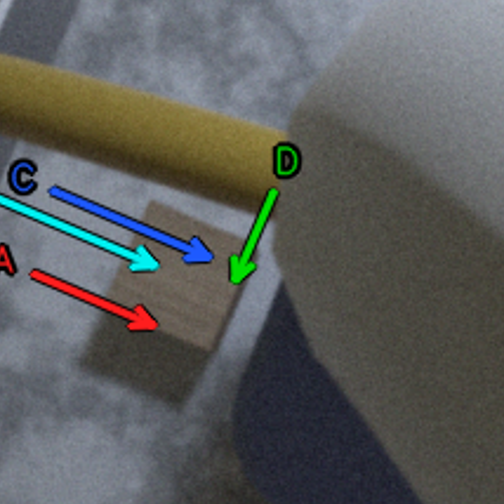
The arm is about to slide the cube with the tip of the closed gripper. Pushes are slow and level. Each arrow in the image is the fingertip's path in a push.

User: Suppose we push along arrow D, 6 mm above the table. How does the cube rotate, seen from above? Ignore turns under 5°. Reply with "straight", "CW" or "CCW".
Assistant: CW
